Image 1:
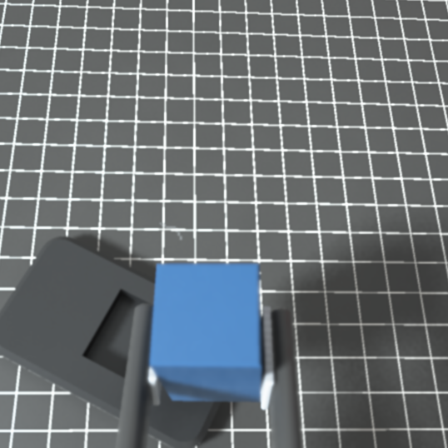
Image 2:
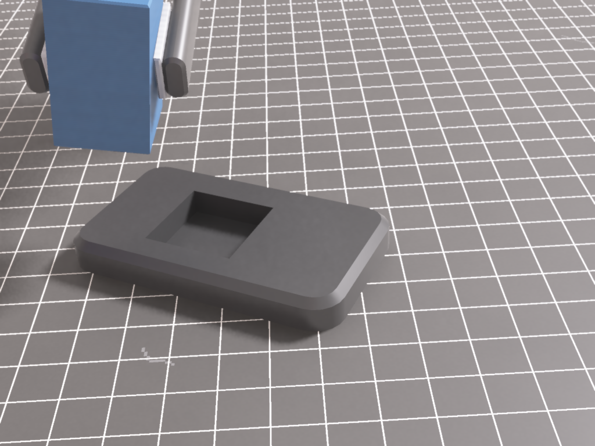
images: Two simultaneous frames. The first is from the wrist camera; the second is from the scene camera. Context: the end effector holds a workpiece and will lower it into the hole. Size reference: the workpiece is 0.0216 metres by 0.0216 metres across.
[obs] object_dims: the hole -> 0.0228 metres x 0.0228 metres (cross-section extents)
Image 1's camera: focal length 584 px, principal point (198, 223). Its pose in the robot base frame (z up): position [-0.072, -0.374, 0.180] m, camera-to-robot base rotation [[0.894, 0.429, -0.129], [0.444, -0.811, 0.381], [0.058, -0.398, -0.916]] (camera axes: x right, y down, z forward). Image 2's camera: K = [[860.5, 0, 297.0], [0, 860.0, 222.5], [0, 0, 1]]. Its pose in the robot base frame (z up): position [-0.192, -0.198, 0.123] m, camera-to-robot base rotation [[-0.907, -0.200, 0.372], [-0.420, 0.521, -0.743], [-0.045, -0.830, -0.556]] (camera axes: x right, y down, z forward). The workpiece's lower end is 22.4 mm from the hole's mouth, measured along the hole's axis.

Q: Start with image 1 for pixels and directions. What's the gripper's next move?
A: Swing the workpiece's tail end 8.3 degrees right and 4.0 degrees down in the image, pivoting on its leading end. Roll it 24.5 degrees clockwise, as seen from its tail end. Shift the workpiece 22.0 mm left and 9.6 mm up in the image. Then slide it straight in.
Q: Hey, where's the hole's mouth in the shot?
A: (135, 338)
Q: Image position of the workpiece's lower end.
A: (216, 358)
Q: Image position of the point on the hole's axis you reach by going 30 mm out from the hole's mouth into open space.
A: (130, 312)
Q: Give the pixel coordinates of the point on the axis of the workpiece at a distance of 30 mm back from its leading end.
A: (208, 321)
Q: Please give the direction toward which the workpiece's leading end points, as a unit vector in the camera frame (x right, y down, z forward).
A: [0.09, 0.46, 0.88]
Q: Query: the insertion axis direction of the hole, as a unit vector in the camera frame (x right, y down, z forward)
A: [-0.06, 0.40, 0.92]
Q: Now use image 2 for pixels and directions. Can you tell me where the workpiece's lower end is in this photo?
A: (110, 126)
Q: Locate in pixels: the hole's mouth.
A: (210, 222)
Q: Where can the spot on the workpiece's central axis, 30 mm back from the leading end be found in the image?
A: (106, 7)
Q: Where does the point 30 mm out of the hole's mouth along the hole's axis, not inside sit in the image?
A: (196, 110)
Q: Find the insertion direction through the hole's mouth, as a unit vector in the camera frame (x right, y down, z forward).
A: [0.05, 0.83, 0.56]
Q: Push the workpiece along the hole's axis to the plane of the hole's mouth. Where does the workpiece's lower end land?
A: (125, 206)
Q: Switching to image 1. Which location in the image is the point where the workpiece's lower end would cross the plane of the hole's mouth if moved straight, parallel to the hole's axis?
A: (210, 372)
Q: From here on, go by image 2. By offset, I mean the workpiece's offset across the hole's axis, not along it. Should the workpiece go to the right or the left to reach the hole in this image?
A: The right
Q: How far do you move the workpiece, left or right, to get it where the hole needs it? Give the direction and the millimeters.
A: 19.9 mm right
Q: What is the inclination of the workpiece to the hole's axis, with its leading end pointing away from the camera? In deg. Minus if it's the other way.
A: 5.5
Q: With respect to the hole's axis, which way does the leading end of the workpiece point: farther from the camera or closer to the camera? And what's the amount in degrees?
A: Farther, 5.5 degrees
